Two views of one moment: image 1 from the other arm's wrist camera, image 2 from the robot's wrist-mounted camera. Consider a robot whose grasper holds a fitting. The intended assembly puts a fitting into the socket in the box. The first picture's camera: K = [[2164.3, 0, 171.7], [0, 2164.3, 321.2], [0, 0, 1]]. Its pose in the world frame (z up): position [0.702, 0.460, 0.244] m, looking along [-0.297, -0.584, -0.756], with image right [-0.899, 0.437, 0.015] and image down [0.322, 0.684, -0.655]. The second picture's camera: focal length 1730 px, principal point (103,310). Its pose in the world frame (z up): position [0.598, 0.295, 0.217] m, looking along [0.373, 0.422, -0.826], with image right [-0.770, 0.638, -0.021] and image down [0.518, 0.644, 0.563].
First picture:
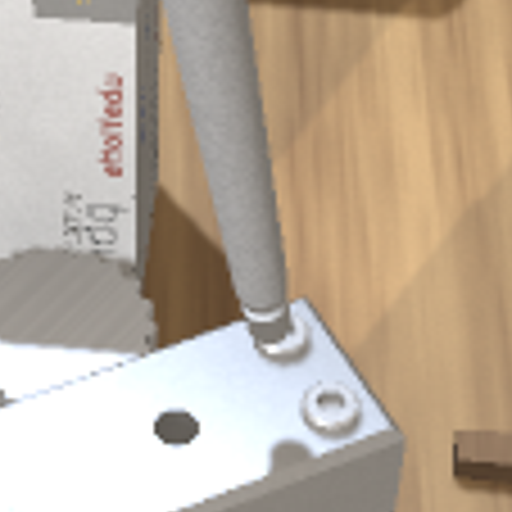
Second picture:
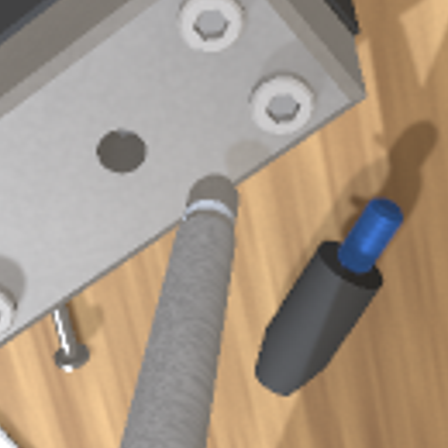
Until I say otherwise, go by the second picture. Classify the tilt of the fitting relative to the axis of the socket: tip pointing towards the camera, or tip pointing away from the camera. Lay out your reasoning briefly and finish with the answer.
If it were straight, the fitting would be seen about 30° from end-on
It's seen about 37° from end-on
Its tail end leans 37 - 30 = 7° away from the camera, so its tip points towards the camera
=> Towards
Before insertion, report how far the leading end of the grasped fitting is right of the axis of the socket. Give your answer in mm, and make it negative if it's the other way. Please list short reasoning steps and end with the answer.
Tip at (216,187), socket at (121,151)
Gap along the axis ≈ 11.8 mm
Pushed straight in, it lands at (211,117)
Its miss has a component of 90.8 px right
Scale that way ≈ 11.71 px/mm
Offset = 90.8 / 11.71 = 7.8 mm
=> 7.8
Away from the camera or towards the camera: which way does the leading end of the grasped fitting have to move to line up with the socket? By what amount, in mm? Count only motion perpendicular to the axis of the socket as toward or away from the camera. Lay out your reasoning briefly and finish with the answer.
The second picture: tip at (216,187), socket at (121,151)
The first picture: tip at (271,333), socket at (176,427)
Let g be the gap along the axis, d the offset away from the second picture's camera, and s the offset to the right in the second picture
s ≈ 7.8 mm
In the second picture it looks 2.6 mm out along the axis: 0.49 g + 0.87 d - 0.05 s = 2.6
In the first picture it looks 8.6 mm out along the axis: 0.62 g - 0.77 d - 0.14 s = 8.6
Solving: g = 11.7 mm, d = -3.2 mm
=> Away, 3.2 mm
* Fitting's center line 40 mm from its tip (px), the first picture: (208,14)
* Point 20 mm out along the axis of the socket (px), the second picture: (118,279)
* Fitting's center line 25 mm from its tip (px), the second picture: (172,401)
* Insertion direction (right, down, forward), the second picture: [0.02, -0.56, 0.83]
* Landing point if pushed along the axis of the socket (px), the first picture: (265,415)
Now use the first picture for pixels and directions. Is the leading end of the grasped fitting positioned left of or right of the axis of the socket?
Right
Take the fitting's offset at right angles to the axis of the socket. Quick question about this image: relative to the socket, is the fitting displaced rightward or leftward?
It's displaced rightward.
